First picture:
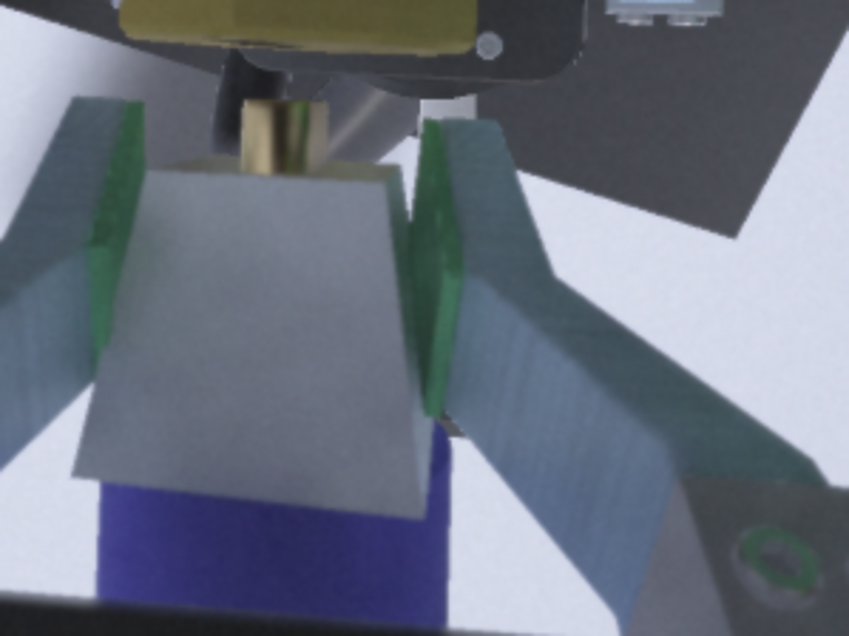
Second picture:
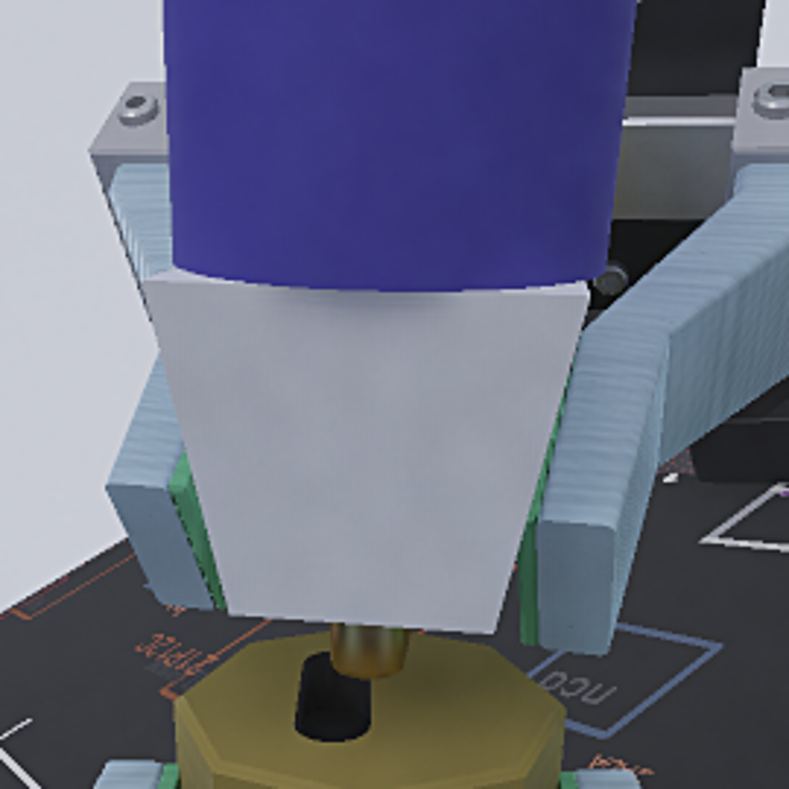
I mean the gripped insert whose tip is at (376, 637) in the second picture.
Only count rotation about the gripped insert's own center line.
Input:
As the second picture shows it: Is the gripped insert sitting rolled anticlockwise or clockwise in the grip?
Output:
anticlockwise

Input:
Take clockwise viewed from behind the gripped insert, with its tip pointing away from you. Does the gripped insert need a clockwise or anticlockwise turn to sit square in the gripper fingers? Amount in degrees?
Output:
clockwise, 9°

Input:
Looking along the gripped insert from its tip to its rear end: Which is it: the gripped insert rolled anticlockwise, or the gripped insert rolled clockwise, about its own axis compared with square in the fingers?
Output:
clockwise

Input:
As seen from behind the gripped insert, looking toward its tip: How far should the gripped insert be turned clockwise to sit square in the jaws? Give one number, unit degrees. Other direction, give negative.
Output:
9
